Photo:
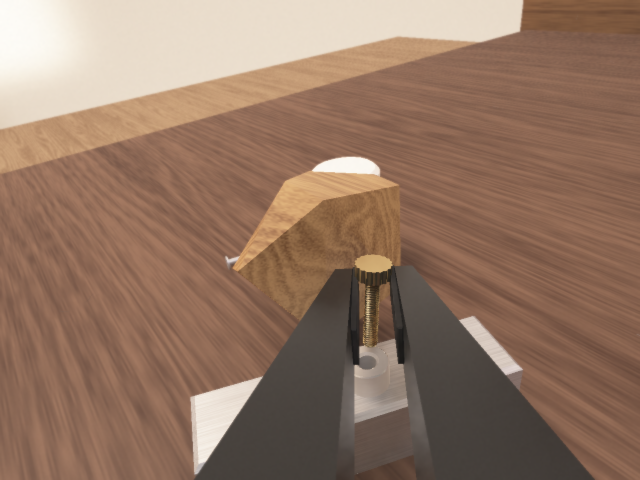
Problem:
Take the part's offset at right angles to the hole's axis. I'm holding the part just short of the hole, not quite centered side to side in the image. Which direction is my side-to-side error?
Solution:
Rightward.

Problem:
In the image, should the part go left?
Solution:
Yes

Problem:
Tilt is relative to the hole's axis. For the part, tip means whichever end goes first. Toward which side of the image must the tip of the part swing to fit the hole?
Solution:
Right

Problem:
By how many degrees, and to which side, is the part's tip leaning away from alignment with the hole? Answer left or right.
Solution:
5 degrees, left

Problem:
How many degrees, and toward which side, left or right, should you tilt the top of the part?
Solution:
5 degrees, left

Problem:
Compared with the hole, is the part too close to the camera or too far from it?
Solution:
Too far

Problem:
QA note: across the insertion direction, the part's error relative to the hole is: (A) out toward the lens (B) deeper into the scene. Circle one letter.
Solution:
B

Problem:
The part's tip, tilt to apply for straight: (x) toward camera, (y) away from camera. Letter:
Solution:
y

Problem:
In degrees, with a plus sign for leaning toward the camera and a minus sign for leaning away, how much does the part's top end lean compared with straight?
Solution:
-6°

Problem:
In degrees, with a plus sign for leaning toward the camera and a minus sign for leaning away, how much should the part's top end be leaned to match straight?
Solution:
+6°
